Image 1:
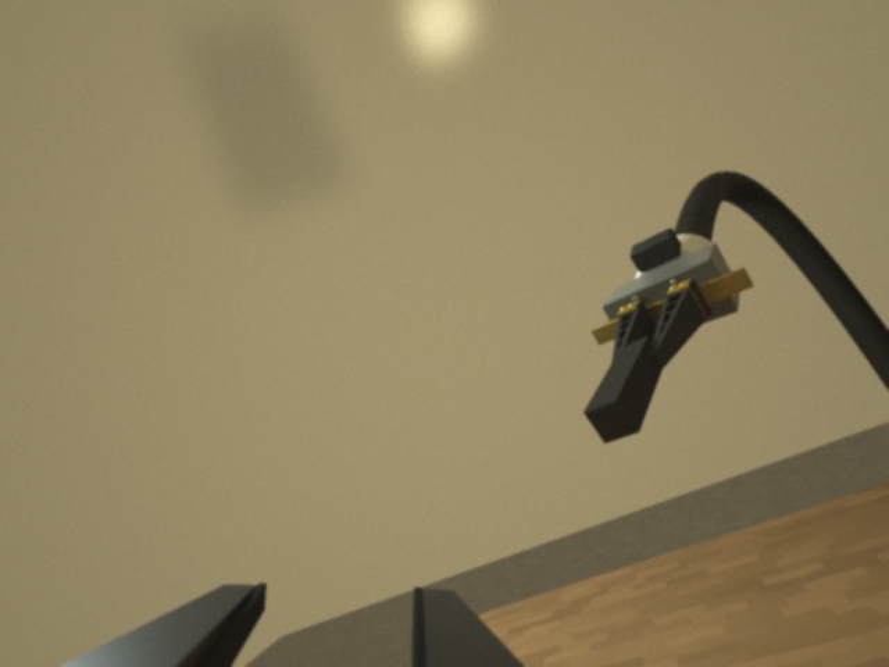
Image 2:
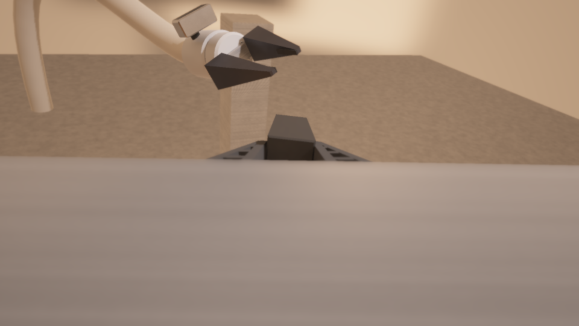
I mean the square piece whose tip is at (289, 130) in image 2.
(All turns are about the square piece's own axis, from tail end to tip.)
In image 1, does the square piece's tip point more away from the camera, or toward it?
Toward
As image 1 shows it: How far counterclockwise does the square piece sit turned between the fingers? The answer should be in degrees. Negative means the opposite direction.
6
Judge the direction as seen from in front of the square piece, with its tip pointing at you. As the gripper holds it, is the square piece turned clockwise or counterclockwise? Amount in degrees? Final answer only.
Counterclockwise, 6°
